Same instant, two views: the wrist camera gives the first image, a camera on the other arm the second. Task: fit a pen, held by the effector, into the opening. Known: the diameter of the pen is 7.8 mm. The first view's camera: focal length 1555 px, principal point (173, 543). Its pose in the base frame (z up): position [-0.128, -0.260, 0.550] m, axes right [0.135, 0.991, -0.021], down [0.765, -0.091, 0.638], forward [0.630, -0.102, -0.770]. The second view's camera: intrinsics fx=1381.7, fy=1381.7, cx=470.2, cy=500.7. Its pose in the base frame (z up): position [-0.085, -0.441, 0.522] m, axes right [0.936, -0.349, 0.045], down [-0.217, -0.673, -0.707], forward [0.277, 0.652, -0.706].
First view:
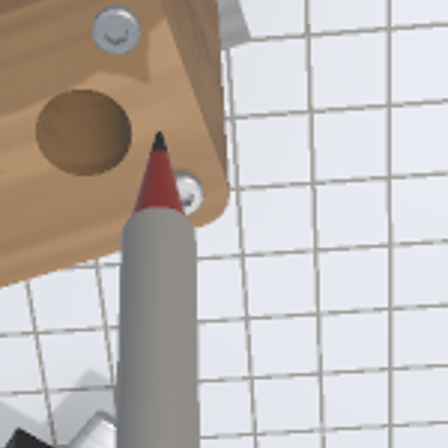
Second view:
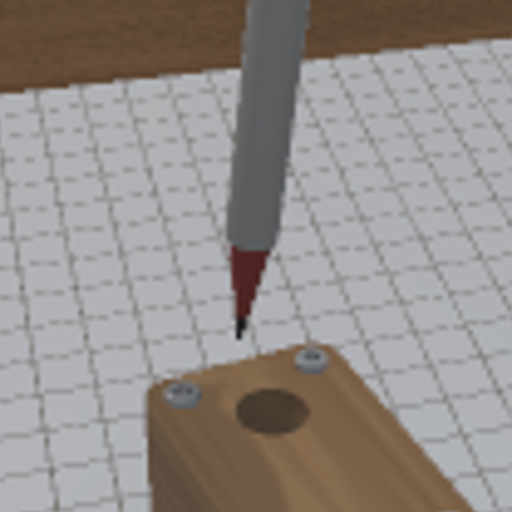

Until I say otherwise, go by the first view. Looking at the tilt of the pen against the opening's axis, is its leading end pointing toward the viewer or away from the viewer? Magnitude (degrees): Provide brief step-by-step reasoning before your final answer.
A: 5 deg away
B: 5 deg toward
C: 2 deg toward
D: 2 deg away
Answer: If it were straight, the pen would be seen about 30° from end-on
It's seen about 35° from end-on
Its tail end leans 35 - 30 = 5° away from the viewer, so its leading end points toward the viewer
=> B

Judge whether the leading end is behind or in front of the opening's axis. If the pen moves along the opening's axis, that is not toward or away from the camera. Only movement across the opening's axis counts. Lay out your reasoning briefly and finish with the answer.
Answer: The first view: leading end at (159, 134), opening at (83, 133)
The second view: leading end at (239, 338), opening at (272, 411)
Let g be the gap along the axis, d the offset away from the first view's camera, and s the offset to the right in the first view
s ≈ 8.6 mm
In the first view it looks -0.6 mm out along the axis: 0.49 g + 0.87 d - 0.04 s = -0.6
In the second view it looks 11.0 mm out along the axis: 0.78 g + 0.05 d + 0.63 s = 11.0
Solving: g = 7.4 mm, d = -4.5 mm
=> In front

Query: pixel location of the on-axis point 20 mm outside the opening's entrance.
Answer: (77, 228)

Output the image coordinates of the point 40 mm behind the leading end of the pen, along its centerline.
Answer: (157, 384)

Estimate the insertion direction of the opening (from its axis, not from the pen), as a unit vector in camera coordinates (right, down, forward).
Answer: [-0.01, -0.70, 0.72]

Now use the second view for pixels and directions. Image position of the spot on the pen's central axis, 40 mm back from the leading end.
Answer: (267, 96)

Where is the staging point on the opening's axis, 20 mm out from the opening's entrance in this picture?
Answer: (275, 302)

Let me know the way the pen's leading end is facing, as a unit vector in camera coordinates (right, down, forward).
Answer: [-0.20, 0.73, 0.65]

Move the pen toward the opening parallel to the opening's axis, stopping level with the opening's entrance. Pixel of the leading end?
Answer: (239, 377)

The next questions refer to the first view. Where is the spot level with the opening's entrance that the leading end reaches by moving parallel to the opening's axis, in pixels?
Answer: (159, 100)

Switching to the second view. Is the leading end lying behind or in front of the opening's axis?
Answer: Behind

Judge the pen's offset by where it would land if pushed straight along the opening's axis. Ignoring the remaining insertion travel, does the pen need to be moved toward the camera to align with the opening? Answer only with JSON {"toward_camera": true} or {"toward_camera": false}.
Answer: {"toward_camera": true}

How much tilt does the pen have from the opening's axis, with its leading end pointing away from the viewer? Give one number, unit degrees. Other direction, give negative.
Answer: 0

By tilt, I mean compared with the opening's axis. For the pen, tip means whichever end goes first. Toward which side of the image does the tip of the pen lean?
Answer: Left

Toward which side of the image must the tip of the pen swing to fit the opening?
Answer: Right
